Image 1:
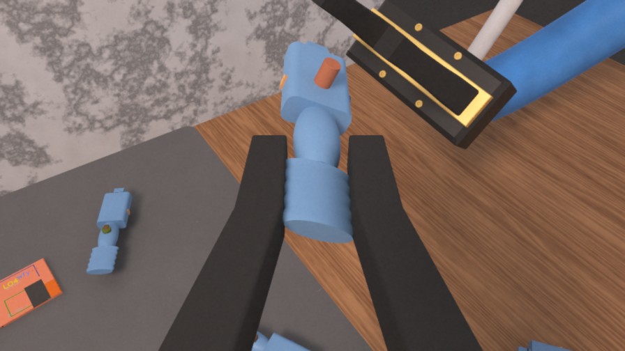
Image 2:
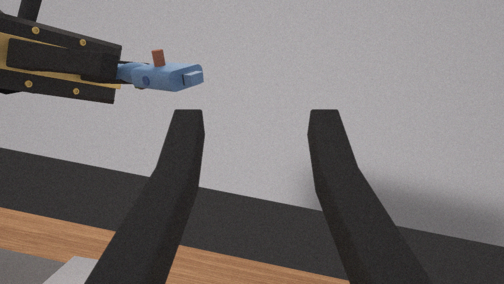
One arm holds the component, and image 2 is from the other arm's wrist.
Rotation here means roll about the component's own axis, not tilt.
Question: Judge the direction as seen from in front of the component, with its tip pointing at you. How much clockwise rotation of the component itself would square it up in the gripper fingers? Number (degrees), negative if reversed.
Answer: +23
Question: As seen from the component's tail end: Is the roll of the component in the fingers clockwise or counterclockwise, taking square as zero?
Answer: clockwise
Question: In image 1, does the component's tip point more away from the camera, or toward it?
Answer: away
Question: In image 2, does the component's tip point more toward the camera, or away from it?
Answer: toward
